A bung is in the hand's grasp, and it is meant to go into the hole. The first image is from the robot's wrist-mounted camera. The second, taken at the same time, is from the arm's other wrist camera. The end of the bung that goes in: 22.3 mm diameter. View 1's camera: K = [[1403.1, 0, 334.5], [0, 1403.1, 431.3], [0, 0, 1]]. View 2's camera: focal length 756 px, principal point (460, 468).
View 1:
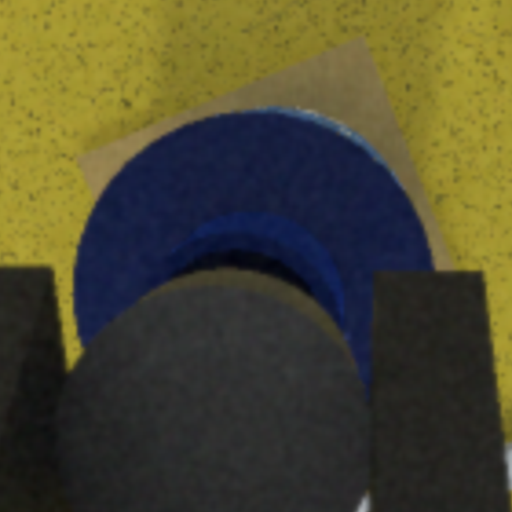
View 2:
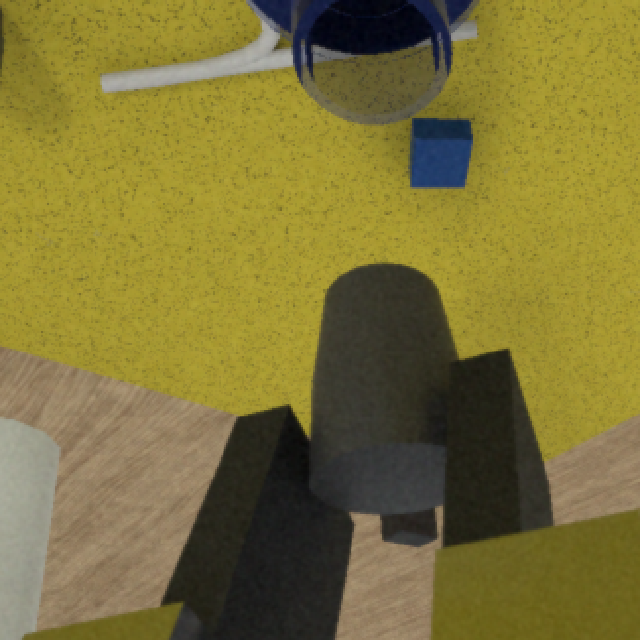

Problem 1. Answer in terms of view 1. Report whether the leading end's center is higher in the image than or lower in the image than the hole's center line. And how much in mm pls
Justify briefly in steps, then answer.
Leading end at (240, 366), hole at (236, 339)
Gap along the axis ≈ 47.2 mm
Pushed straight in, it lands at (266, 296)
Its miss has a component of 43.0 px toward the top of the picture
Scale that way ≈ 7.73 px/mm
Offset = 43.0 / 7.73 = 5.6 mm
Answer: higher, 5.6 mm

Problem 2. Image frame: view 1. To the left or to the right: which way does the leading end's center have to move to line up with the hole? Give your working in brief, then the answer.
Leading end at (240, 366), hole at (236, 339)
Gap along the axis ≈ 47.2 mm
Pushed straight in, it lands at (266, 296)
Its miss has a component of 30.8 px to the right
Scale that way ≈ 7.8 px/mm
Offset = 30.8 / 7.8 = 3.9 mm
Answer: left
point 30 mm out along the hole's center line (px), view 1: (216, 386)
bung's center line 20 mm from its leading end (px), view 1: (225, 412)
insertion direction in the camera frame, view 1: [0.01, -0.23, 0.97]
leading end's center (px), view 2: (382, 301)
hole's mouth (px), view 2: (373, 58)
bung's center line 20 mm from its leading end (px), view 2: (391, 414)
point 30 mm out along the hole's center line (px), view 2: (385, 186)
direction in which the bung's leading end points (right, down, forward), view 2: [-0.10, -0.90, 0.42]
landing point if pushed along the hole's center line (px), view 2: (365, 92)
